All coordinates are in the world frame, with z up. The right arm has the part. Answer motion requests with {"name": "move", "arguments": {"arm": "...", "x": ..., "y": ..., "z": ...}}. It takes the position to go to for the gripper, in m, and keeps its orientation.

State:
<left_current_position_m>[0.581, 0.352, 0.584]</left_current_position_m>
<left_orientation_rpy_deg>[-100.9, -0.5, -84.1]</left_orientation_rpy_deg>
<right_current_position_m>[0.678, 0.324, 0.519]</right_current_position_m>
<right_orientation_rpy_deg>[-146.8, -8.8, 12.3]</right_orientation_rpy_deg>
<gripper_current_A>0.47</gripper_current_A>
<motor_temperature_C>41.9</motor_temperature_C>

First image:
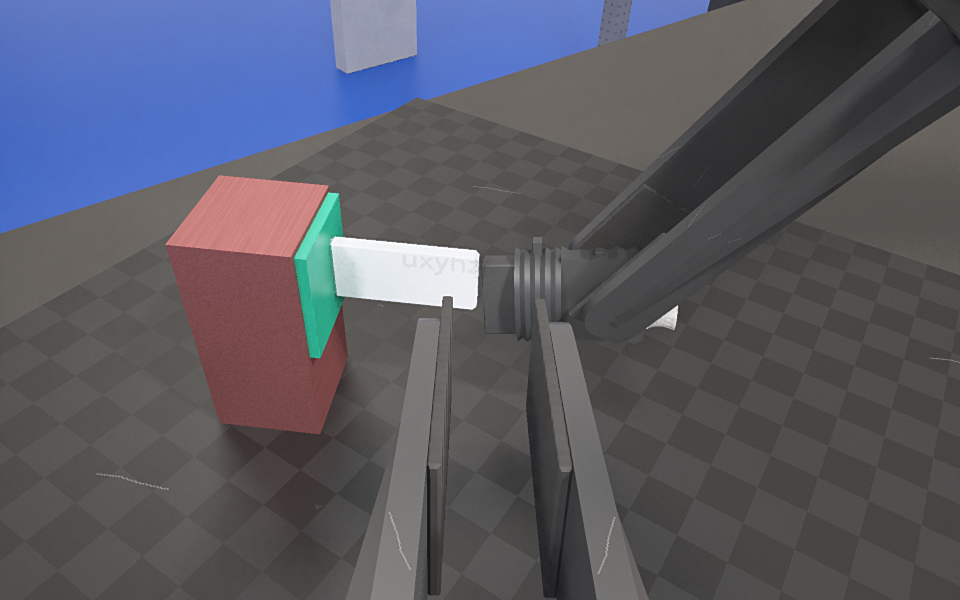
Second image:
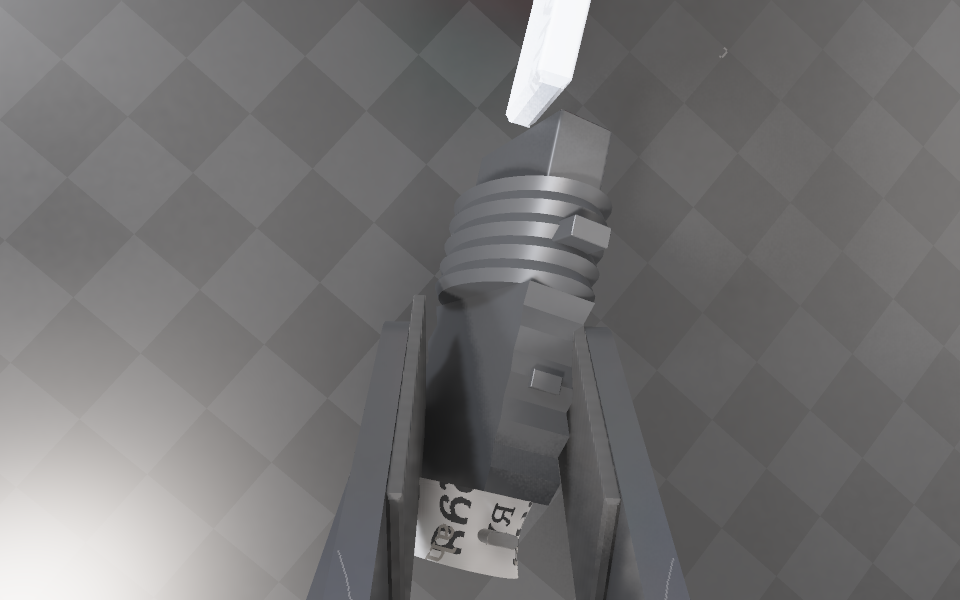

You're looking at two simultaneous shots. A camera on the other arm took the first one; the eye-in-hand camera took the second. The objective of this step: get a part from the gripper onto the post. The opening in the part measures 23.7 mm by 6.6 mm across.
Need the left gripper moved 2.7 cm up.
{"name": "move", "arguments": {"arm": "left", "x": 0.581, "y": 0.352, "z": 0.611}}
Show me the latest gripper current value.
0.47 A
